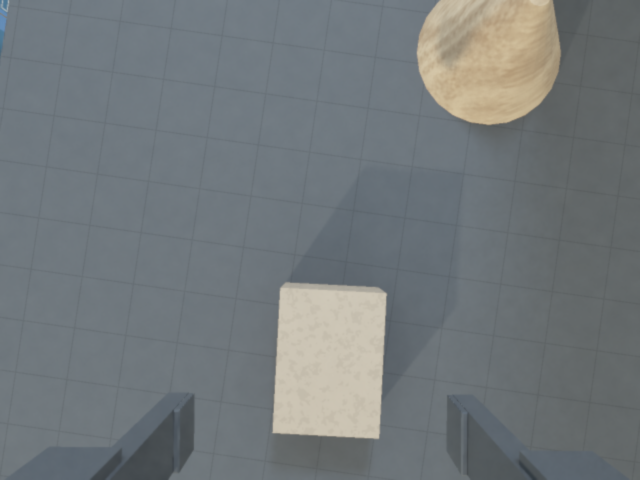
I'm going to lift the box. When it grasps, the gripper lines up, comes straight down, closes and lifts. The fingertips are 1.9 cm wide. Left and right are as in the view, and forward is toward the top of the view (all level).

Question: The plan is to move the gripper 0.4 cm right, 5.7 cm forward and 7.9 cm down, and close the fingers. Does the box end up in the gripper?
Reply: No.

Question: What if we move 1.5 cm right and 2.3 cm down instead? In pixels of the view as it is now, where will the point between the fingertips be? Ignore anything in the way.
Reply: [358, 400]

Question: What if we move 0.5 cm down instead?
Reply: [320, 416]

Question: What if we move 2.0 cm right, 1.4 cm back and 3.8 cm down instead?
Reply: [368, 421]

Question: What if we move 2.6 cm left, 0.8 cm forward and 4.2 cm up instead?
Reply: [218, 451]

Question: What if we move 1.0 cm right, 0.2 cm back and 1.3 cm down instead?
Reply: [347, 415]

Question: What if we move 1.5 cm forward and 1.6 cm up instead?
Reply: [320, 392]

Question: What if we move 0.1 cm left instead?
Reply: [317, 421]
